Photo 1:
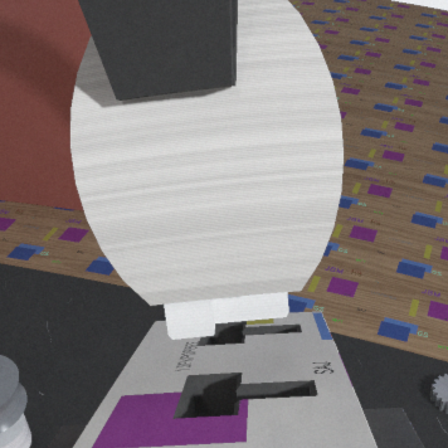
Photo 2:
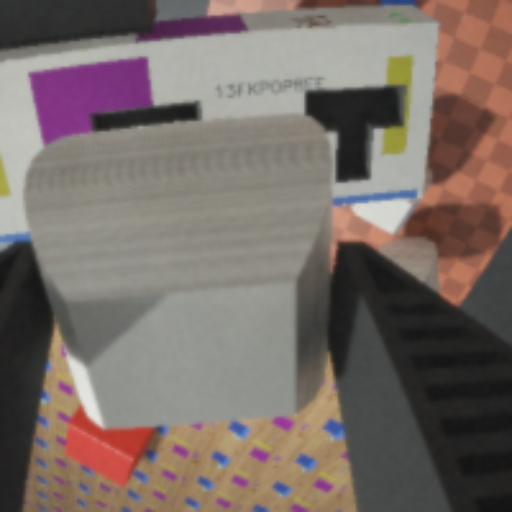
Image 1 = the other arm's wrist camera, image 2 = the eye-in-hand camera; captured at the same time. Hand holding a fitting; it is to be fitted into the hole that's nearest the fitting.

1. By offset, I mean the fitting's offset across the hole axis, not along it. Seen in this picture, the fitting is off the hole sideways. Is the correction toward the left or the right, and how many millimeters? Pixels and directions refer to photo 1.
Toward the right, 2.3 mm
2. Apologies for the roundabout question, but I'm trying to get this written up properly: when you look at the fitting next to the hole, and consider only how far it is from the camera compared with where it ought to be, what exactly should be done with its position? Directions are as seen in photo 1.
Move it closer to the camera
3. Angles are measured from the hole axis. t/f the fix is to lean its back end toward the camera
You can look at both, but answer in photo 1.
false
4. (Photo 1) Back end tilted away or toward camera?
toward
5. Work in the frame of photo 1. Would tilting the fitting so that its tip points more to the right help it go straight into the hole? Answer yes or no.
no
